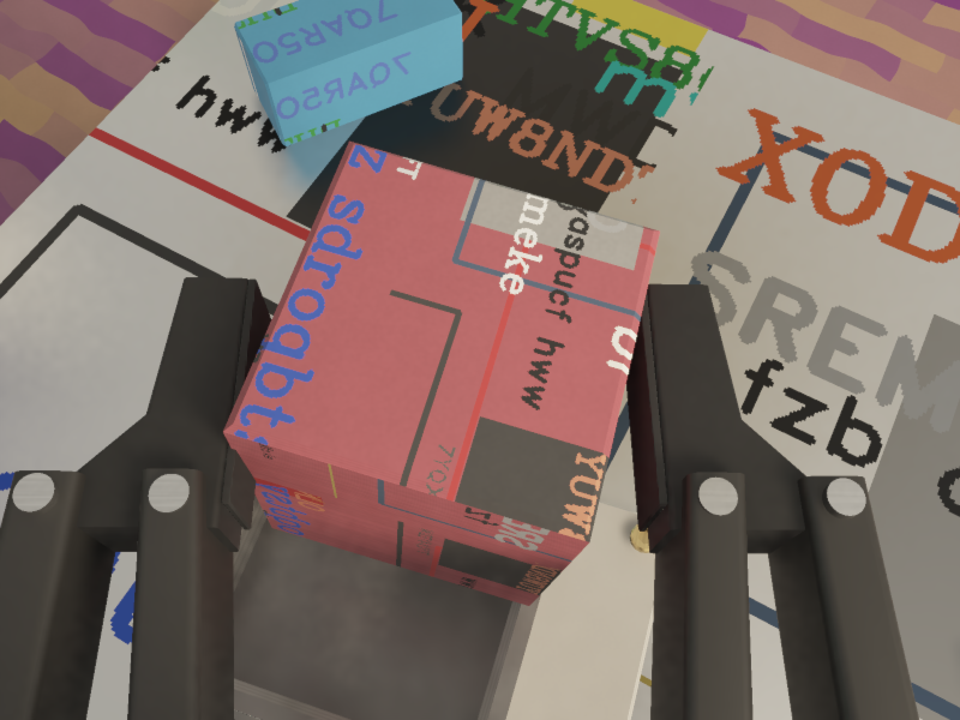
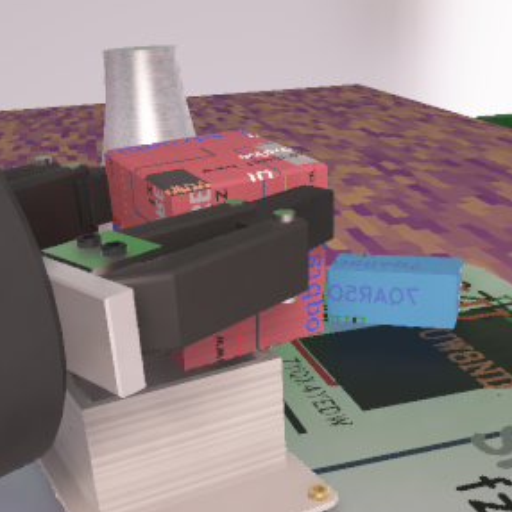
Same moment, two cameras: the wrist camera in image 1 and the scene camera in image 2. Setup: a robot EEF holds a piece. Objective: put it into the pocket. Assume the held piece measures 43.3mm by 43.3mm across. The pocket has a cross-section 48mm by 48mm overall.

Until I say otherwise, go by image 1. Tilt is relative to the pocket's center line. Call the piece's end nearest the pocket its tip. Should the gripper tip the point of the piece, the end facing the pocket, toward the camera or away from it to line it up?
Toward the camera
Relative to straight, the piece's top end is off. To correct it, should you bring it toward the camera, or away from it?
away
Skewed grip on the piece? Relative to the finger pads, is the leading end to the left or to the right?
left
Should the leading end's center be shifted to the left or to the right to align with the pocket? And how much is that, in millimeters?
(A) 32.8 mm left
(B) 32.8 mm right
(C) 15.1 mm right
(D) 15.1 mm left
D
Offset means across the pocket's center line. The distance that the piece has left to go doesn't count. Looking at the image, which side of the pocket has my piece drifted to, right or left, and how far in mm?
Right, 15.1 mm
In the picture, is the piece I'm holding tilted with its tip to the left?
Yes
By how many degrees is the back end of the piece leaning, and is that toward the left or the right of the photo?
4°, toward the right.
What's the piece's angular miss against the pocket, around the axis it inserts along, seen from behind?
2 degrees counterclockwise
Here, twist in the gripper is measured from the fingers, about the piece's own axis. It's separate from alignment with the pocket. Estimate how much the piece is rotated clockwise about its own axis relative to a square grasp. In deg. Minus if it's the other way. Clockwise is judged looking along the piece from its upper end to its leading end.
+16
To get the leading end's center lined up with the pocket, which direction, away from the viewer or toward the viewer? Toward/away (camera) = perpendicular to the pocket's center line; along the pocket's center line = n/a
toward
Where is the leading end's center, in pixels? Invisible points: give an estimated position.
(438, 446)
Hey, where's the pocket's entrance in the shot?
(373, 560)
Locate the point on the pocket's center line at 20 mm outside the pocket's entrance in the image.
(359, 527)
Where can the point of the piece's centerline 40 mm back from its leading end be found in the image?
(454, 348)
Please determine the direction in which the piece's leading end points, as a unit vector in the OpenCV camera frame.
[-0.09, 0.41, 0.91]
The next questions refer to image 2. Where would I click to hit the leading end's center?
(220, 322)
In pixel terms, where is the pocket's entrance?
(148, 347)
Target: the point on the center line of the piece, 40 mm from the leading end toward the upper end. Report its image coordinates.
(213, 188)
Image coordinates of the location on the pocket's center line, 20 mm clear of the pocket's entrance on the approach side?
(140, 281)
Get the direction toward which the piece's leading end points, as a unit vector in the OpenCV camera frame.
[0.01, 0.84, 0.54]
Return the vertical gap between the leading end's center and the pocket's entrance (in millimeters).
4.2 mm
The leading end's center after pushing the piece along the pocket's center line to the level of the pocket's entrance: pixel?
(221, 335)
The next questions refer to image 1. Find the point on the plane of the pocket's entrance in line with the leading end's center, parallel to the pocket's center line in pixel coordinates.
(439, 454)
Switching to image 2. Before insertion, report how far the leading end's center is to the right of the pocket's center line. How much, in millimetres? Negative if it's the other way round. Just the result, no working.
+21.3
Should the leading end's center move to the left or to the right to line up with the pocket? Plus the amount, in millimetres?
left, 21.3 mm
